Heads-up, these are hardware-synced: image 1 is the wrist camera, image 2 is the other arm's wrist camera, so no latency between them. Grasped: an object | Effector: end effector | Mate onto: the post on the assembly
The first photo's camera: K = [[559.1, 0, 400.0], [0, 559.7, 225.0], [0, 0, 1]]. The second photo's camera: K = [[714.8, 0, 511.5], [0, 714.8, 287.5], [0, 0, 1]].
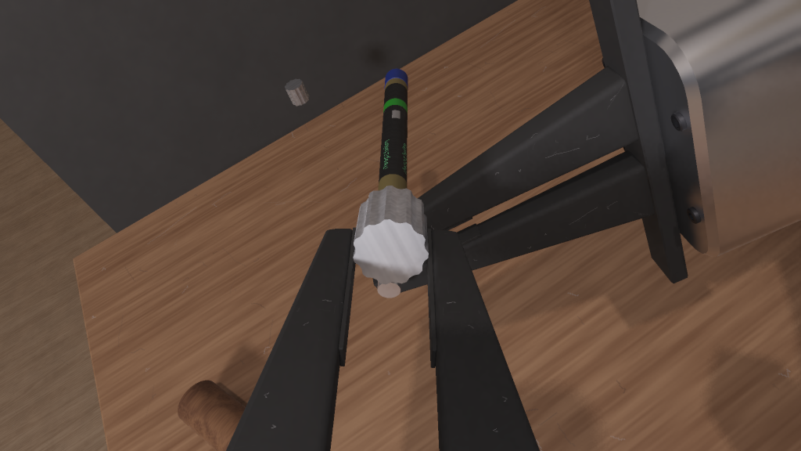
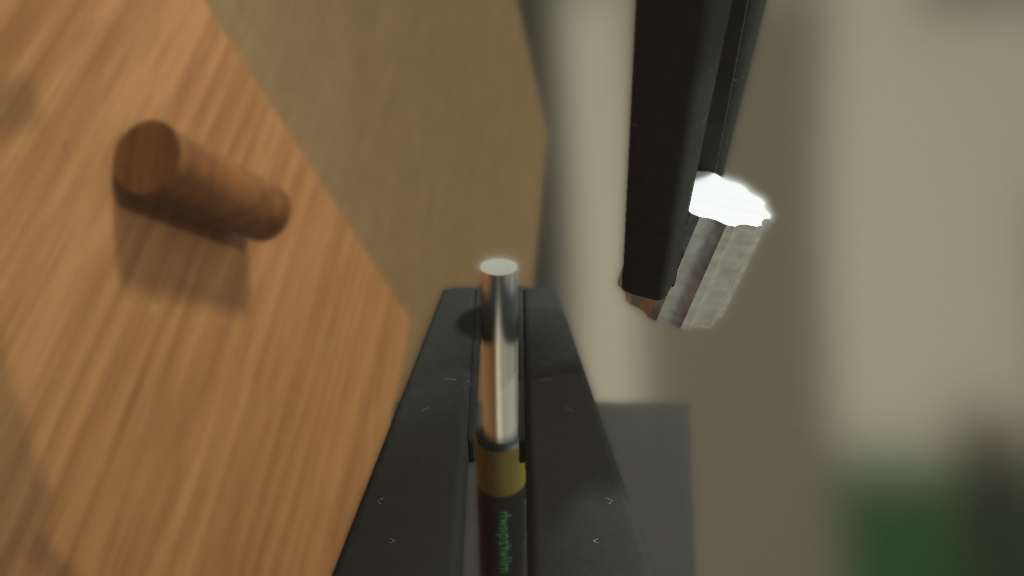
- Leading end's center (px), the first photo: (392, 216)
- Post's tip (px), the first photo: (389, 290)
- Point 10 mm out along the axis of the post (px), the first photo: (388, 316)
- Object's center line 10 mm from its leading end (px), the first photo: (391, 235)
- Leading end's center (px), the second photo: (669, 295)
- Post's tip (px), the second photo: (498, 266)
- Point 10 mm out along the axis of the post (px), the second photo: (498, 215)
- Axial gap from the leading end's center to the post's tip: 2.2 mm
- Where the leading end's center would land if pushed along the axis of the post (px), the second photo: (668, 307)
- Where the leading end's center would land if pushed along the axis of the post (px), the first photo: (392, 210)

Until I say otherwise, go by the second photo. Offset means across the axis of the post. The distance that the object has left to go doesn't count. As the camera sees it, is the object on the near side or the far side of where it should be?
the near side

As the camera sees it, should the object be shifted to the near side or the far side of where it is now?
the far side

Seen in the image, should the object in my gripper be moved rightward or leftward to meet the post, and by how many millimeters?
Leftward, 29.2 mm

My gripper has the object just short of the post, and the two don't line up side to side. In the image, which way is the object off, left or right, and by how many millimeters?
Right, 29.2 mm

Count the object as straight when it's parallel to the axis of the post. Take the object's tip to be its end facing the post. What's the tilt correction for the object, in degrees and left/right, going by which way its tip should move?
13° right

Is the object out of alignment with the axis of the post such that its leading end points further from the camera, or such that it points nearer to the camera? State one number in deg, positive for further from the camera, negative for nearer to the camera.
+4

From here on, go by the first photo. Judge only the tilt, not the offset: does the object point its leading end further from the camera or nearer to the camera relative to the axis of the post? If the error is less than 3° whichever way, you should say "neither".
Further

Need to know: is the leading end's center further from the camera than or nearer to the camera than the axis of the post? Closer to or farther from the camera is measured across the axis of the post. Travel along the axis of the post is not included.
Nearer
